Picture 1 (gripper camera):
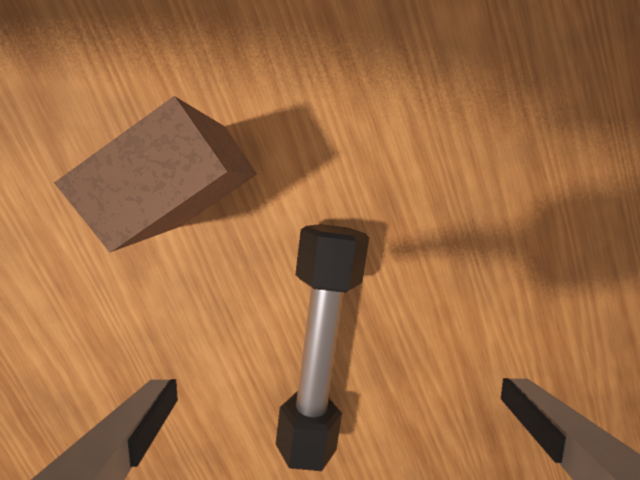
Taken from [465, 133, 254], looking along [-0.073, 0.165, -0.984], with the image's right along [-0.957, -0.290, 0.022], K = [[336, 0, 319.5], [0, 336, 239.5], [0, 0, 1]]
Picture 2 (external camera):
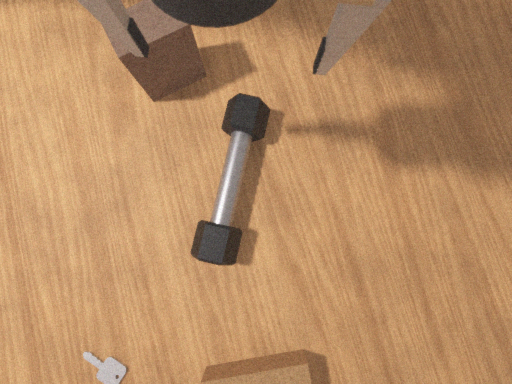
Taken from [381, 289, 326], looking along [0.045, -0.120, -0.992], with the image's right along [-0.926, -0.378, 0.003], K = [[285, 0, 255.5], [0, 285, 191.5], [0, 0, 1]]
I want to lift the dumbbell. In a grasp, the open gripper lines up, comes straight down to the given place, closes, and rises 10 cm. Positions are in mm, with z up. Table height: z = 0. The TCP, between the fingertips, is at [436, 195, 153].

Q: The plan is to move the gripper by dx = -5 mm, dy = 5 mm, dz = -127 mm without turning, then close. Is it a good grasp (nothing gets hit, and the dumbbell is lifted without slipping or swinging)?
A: No.
